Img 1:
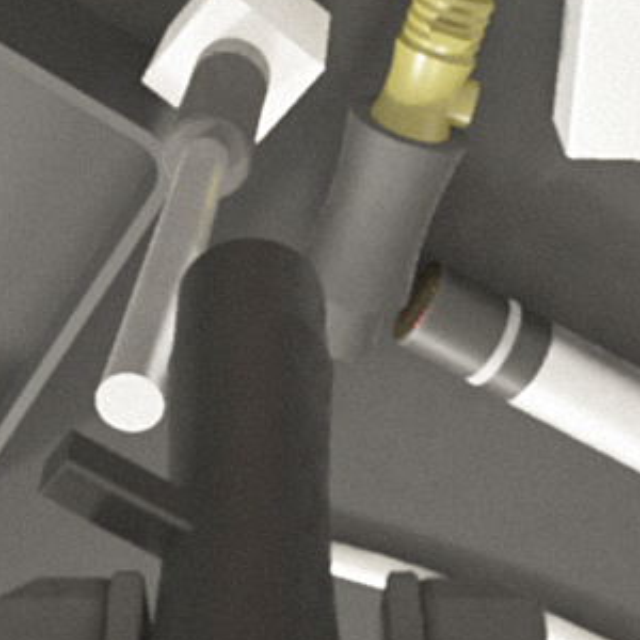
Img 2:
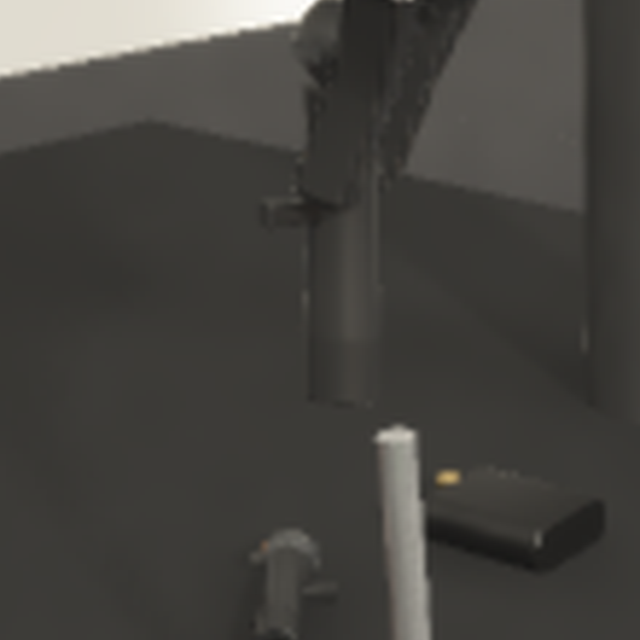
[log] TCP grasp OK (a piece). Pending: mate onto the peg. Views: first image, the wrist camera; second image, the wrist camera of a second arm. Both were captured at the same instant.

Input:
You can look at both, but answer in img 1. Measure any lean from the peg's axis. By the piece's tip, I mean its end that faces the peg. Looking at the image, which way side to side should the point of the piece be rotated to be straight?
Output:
Right

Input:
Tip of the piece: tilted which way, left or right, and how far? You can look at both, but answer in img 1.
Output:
5° to the left

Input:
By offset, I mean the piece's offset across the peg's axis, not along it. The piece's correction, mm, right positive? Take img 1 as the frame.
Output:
-8.7 mm

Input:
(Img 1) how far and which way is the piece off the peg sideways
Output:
8.7 mm right

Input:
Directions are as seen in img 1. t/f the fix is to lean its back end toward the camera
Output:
true

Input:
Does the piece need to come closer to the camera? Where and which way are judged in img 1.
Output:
No.

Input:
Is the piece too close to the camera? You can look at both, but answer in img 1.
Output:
Yes.
